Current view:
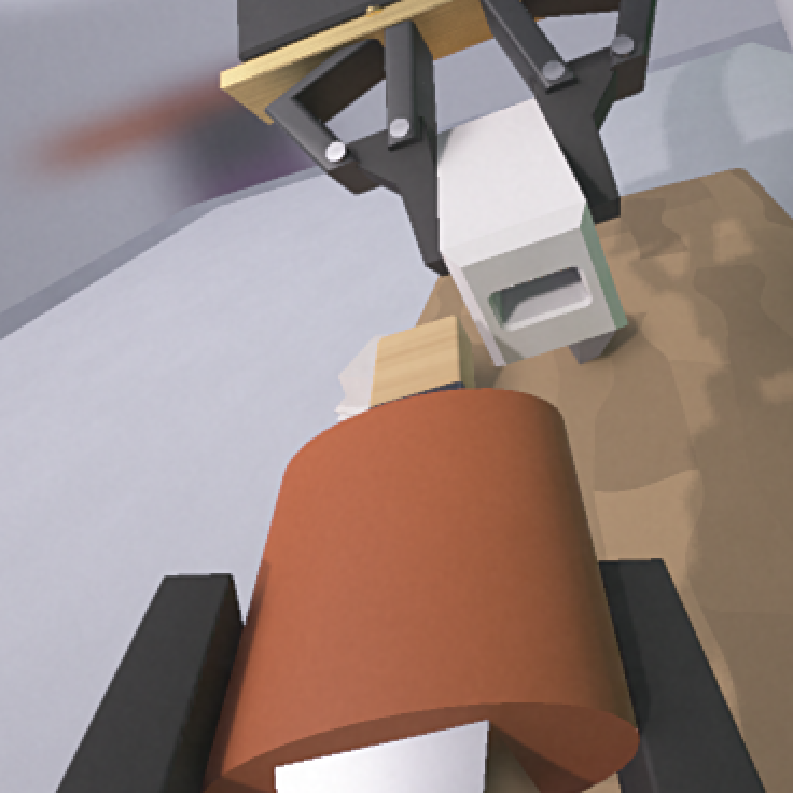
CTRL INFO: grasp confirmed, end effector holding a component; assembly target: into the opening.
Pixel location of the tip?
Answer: (424, 340)

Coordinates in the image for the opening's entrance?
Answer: (540, 299)

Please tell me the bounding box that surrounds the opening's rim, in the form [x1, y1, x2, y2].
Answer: [490, 267, 590, 329]

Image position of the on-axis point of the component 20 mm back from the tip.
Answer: (421, 466)

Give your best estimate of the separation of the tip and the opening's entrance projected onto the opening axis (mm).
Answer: 1.2

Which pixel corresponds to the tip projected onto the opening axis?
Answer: (542, 304)

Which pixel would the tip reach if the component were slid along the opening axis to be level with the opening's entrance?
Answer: (424, 335)

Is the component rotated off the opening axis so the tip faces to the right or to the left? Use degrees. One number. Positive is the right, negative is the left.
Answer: 1

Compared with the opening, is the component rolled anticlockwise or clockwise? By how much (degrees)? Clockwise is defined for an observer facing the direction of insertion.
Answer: 1° clockwise

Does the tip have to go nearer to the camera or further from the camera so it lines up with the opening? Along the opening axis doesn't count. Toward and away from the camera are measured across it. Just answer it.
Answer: Nearer

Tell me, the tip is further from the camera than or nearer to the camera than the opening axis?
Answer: Further

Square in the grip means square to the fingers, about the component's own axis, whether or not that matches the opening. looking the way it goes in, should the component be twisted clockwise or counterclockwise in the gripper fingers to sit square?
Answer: clockwise

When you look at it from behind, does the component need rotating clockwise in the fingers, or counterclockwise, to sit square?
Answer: clockwise

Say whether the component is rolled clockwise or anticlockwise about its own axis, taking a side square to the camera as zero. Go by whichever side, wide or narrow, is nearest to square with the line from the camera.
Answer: Anticlockwise

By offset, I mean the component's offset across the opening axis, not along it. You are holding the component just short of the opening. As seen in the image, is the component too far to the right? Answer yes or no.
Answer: No
